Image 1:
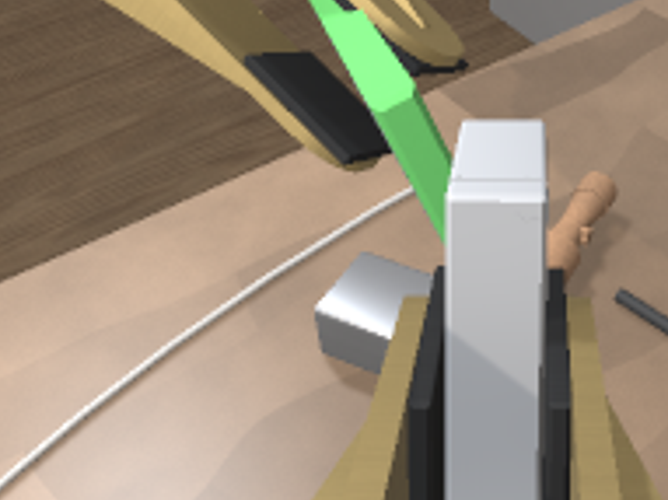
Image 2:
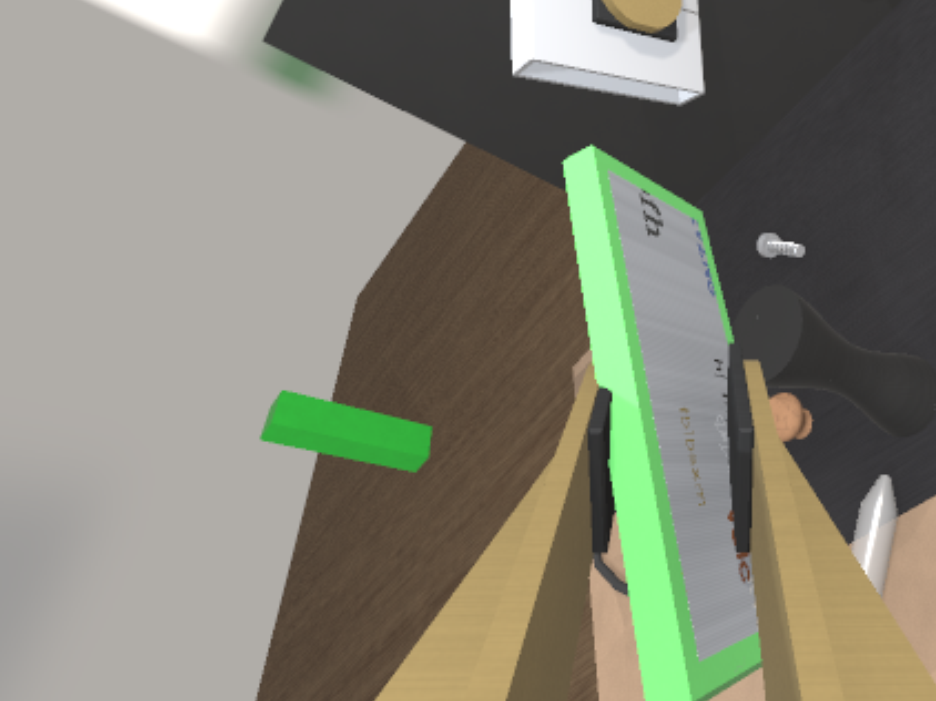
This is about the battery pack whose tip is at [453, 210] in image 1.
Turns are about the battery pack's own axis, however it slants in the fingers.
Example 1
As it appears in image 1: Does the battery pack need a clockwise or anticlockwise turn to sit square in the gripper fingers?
anticlockwise
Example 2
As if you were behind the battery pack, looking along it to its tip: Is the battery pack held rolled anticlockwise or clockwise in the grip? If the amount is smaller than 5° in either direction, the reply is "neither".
anticlockwise
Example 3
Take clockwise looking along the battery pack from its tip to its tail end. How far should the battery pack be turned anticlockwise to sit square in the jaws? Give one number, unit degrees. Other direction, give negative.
31
